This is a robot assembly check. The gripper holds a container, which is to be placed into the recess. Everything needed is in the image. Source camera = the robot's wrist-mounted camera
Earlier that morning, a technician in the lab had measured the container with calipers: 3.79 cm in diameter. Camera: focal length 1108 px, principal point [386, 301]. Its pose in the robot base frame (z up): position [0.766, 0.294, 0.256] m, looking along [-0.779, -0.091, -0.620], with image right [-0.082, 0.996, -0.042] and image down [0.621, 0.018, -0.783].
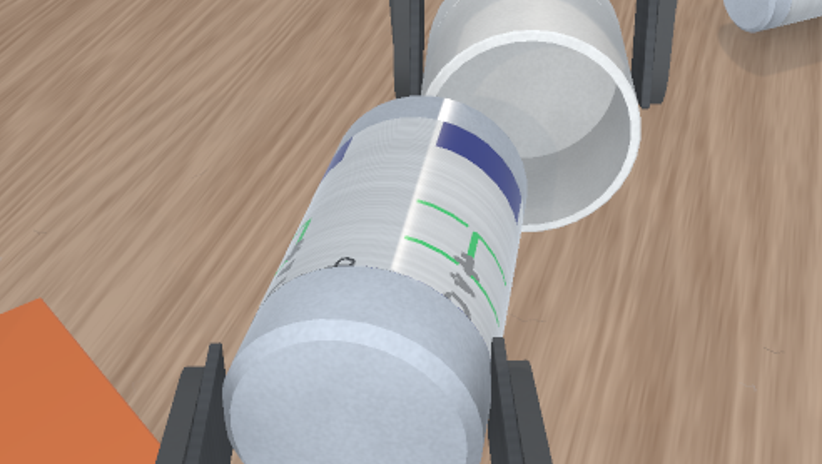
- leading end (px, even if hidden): [430, 181]
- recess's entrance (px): [527, 137]
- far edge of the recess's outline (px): [521, 224]
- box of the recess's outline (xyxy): [426, 41, 630, 224]
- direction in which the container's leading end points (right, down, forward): [0.19, -0.56, 0.80]
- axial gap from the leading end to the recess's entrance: 6.6 mm
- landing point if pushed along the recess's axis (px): [432, 165]
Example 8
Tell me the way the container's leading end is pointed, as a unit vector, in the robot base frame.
[-0.99, 0.10, -0.07]
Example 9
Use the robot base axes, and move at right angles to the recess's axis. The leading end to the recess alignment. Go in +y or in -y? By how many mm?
+y, 18.6 mm
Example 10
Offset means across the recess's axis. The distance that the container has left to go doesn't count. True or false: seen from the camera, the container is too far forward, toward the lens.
False
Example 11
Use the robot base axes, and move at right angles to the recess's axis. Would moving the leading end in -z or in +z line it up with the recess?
+z
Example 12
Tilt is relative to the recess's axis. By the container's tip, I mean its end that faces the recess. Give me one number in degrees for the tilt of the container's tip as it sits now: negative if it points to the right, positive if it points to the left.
-6°
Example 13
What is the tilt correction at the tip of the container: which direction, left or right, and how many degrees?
Left, 6°
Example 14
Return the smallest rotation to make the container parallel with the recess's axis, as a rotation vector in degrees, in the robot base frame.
[0, 0, 6]
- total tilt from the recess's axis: 6°
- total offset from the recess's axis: 19.7 mm
